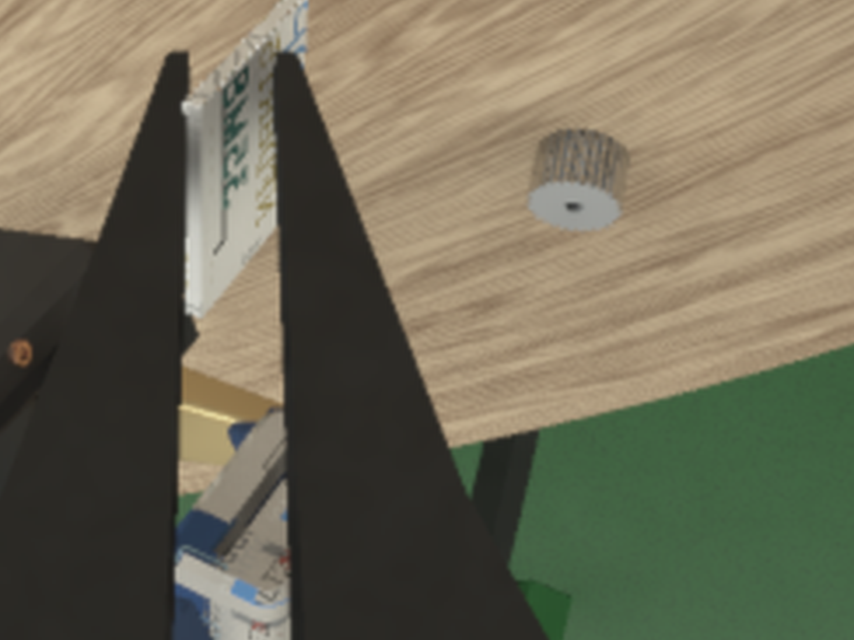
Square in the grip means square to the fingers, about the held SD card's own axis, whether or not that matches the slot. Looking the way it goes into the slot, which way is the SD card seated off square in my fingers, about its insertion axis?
Clockwise
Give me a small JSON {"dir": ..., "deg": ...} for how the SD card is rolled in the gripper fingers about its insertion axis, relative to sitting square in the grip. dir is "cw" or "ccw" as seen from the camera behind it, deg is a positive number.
{"dir": "cw", "deg": 30}
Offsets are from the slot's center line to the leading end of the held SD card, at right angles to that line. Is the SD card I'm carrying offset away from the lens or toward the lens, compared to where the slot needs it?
It's offset toward the lens.
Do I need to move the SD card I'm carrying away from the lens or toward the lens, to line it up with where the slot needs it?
I need to move it away from the lens.
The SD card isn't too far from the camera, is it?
No, it isn't.
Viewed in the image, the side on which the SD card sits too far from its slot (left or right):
Left
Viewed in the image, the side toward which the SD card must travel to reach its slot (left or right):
Right
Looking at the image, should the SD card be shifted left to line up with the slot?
No
